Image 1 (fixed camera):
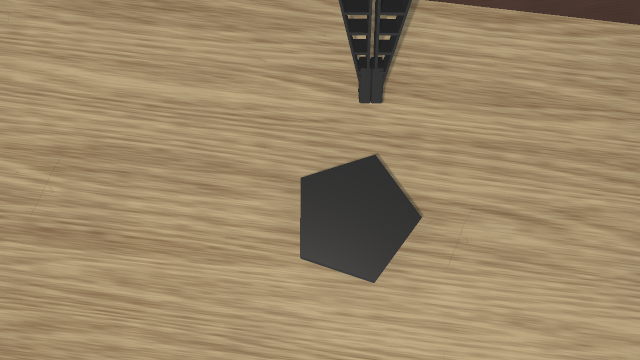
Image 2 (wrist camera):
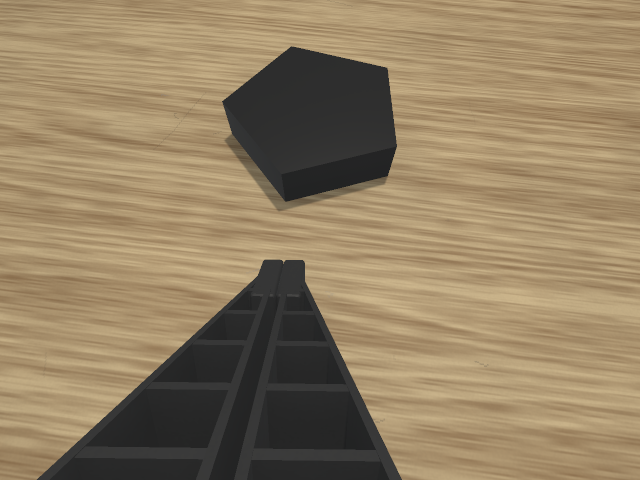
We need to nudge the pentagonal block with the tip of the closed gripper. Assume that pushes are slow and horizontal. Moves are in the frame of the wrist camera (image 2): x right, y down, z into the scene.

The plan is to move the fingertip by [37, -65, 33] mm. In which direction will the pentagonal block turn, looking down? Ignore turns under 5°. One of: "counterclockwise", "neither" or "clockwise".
counterclockwise

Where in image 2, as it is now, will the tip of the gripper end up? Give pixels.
[371, 132]

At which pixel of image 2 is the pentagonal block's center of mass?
[316, 119]

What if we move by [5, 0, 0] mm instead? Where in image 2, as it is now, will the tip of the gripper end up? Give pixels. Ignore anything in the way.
[297, 282]

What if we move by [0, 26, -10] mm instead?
[281, 363]

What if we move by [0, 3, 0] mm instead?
[284, 291]
